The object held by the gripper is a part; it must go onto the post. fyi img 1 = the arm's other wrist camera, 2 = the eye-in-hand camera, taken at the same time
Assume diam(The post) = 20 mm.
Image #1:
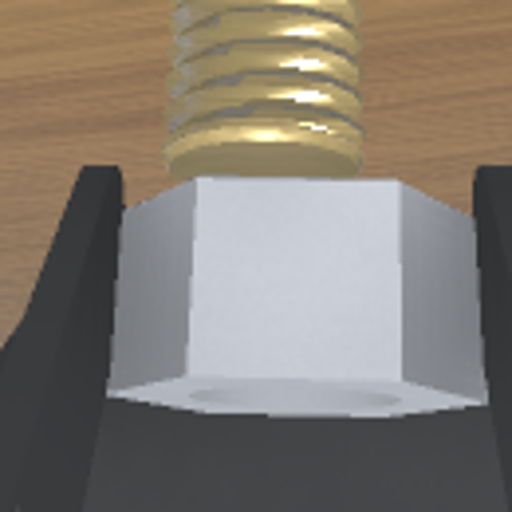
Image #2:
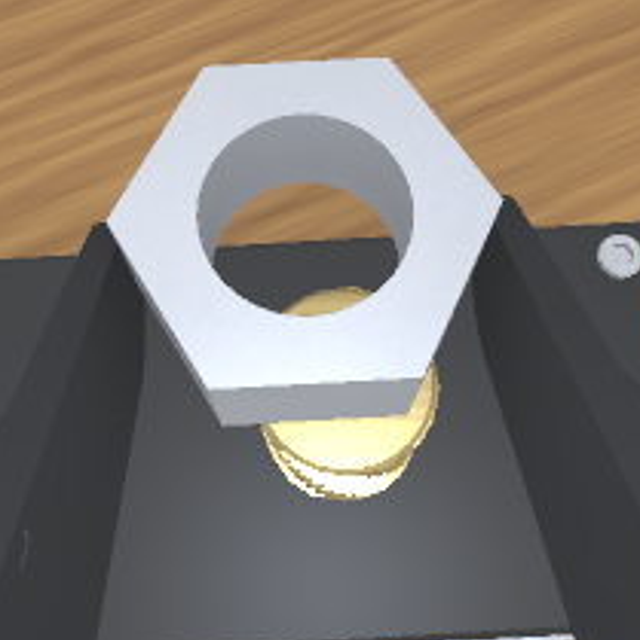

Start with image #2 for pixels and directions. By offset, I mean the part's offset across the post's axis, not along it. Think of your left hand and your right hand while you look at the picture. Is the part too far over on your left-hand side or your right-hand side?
It's too far over on the left-hand side.
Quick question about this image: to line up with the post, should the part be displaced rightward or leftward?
It should be displaced rightward.
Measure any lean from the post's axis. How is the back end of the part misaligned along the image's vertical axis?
Tilted up
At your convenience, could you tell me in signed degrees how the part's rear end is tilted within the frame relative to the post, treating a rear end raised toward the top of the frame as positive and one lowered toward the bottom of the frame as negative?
+3°
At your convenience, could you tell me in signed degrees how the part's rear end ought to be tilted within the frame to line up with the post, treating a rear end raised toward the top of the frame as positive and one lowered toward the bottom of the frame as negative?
-3°
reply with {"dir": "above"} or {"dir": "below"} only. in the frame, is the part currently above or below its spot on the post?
{"dir": "above"}
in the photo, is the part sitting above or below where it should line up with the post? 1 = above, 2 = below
1
